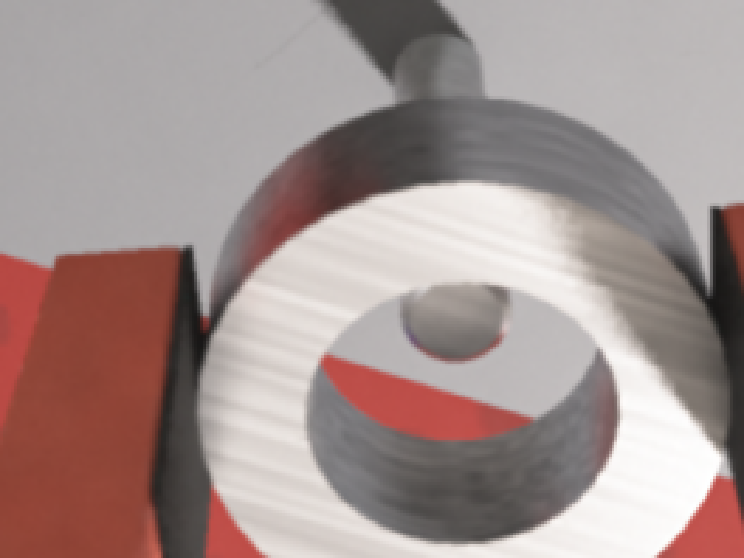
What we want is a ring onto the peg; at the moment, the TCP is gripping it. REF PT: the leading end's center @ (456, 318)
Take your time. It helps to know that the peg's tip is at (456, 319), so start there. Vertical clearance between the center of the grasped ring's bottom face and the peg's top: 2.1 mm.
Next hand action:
It's lined up and straight, so guide it straight on.
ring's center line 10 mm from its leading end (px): (461, 403)
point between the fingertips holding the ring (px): (455, 318)
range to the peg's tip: 15.0 cm
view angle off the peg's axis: 31 degrees
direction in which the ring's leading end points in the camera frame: [0.03, -0.53, 0.85]
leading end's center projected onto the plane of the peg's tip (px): (455, 302)
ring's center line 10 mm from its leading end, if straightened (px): (462, 403)
